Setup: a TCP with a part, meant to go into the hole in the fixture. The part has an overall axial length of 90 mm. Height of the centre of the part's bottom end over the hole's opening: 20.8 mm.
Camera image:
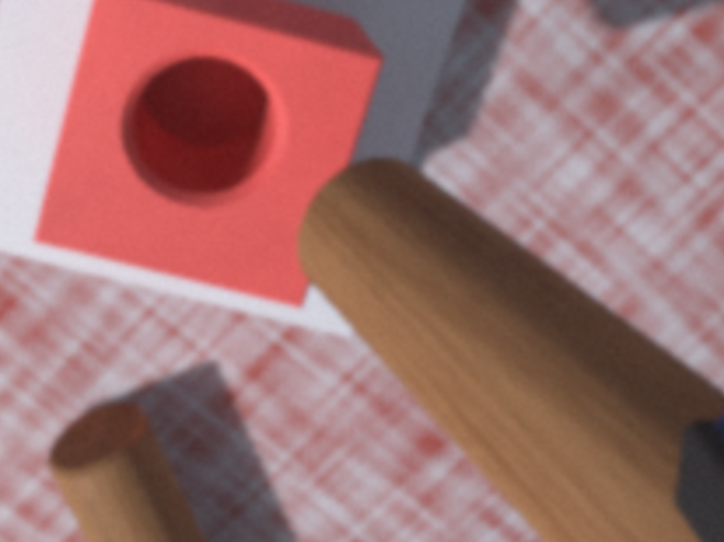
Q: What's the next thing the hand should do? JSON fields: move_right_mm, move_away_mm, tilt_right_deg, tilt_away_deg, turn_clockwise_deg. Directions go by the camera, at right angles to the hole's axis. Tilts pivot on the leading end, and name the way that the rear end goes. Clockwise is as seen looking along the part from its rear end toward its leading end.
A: {"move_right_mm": -23.4, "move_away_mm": -15.5, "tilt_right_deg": -19, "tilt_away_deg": -10, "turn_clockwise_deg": 0}
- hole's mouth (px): (204, 129)
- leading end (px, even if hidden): (363, 225)
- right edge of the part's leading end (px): (422, 199)
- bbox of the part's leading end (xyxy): [301, 160, 423, 287]
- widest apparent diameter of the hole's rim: 147 px
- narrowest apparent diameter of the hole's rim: 139 px
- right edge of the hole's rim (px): (276, 113)
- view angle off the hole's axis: 18 degrees
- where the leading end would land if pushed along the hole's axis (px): (345, 180)
